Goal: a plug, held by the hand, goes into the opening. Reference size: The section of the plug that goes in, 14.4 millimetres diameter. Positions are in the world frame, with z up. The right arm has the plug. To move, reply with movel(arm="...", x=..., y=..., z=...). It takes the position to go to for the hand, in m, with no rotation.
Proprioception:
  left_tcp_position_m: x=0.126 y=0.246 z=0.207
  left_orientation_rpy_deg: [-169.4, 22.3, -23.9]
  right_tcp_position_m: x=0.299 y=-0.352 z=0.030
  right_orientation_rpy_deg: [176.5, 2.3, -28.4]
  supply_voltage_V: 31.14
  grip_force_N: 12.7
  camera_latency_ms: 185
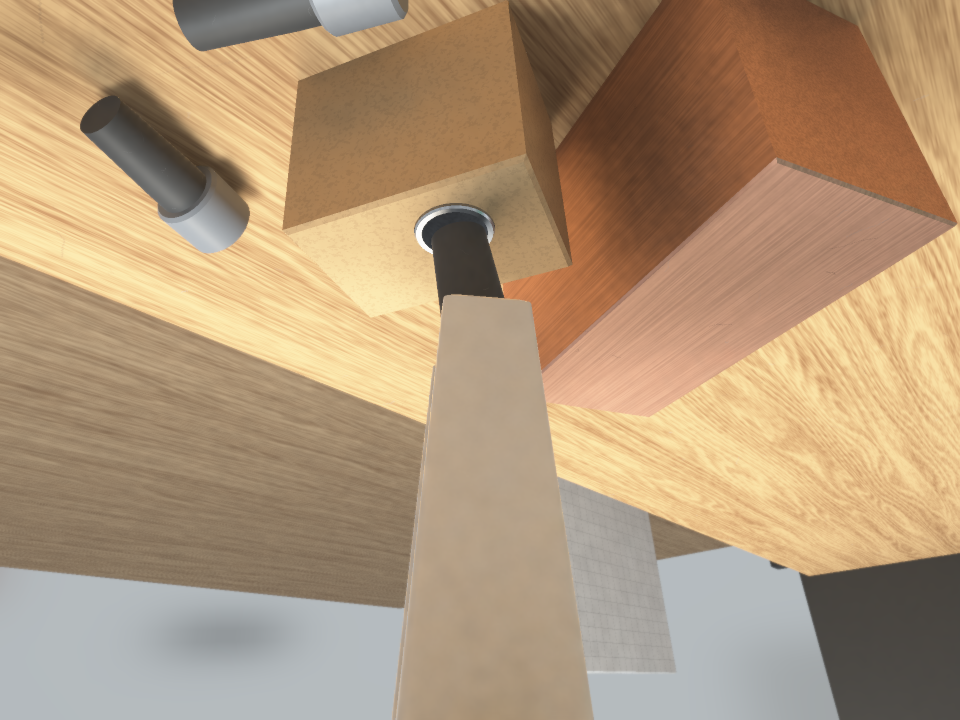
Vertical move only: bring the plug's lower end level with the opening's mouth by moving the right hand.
movel(arm="right", x=0.299, y=-0.352, z=0.029)
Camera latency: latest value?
185 ms
